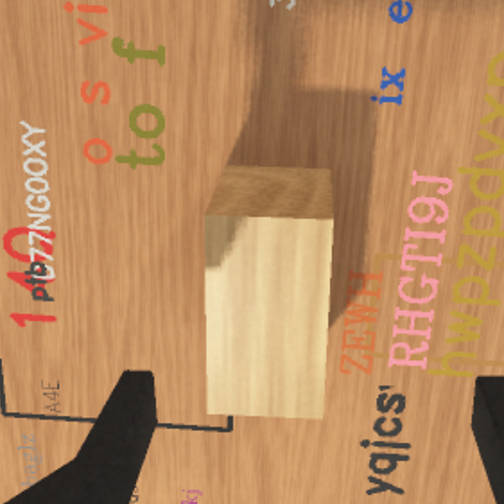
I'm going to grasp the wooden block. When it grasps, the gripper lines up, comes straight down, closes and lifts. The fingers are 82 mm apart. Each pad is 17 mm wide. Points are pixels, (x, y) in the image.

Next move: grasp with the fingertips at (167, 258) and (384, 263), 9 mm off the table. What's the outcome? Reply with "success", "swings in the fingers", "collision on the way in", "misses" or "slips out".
success
